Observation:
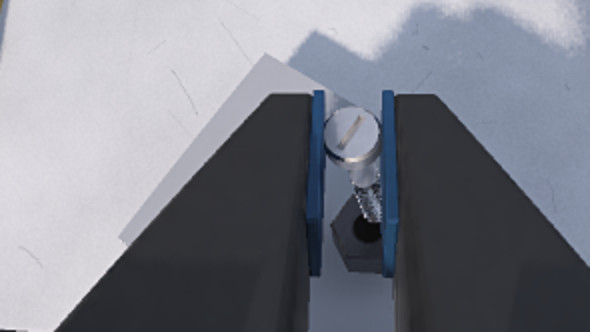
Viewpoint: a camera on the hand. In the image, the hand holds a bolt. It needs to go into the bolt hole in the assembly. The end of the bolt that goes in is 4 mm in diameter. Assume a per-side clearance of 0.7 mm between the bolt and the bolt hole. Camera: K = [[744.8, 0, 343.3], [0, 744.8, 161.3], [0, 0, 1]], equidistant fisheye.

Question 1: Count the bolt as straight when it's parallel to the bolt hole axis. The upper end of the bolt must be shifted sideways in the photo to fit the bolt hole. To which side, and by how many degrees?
Right, 6°

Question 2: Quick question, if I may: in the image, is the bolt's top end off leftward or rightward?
It is off 6° leftward.

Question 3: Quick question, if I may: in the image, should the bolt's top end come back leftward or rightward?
It should come back 6° rightward.

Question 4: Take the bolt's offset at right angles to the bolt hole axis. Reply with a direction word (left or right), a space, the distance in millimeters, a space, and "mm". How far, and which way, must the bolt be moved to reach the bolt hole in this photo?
left 1.1 mm

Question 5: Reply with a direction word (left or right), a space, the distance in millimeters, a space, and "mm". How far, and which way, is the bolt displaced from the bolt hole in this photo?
right 1.1 mm
